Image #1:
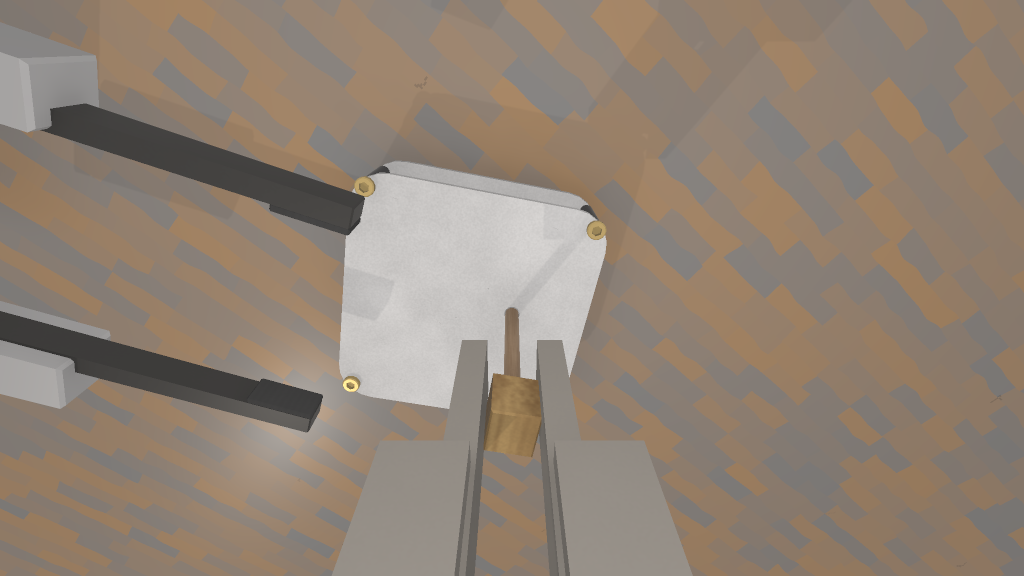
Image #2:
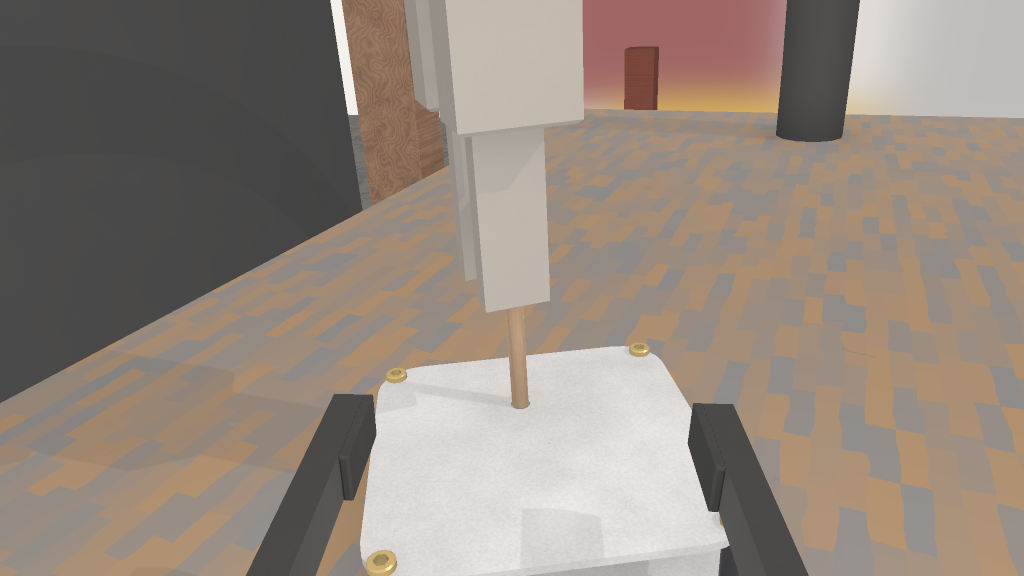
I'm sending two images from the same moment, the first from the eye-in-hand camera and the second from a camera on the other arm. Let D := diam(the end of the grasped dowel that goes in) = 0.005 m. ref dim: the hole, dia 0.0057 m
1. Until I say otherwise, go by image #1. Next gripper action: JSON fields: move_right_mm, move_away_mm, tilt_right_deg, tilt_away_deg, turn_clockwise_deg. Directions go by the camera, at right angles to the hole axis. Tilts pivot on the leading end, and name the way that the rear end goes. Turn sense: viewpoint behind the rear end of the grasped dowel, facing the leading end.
{"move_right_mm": 0.0, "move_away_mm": 0.0, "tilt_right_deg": 0, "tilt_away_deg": 0, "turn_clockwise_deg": 0}
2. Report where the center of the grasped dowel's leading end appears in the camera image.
(511, 313)
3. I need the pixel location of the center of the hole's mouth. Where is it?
(511, 313)
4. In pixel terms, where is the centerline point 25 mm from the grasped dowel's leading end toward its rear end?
(512, 349)
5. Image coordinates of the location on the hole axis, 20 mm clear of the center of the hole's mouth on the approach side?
(512, 341)
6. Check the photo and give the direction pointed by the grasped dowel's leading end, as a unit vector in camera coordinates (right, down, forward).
[0.00, -0.41, 0.91]
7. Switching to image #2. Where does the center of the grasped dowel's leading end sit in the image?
(520, 403)
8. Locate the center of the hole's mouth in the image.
(520, 403)
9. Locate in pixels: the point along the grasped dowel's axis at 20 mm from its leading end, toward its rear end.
(516, 344)
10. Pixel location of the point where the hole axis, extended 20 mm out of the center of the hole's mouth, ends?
(516, 344)
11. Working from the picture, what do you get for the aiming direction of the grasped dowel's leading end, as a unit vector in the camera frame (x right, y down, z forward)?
[0.06, 0.91, 0.41]
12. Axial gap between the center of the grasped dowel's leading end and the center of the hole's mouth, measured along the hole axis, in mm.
0.2 mm
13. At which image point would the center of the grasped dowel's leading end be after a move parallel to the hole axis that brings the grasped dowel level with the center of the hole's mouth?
(520, 403)
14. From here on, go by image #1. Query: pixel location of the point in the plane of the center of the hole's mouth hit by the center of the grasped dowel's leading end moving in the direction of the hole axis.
(511, 313)
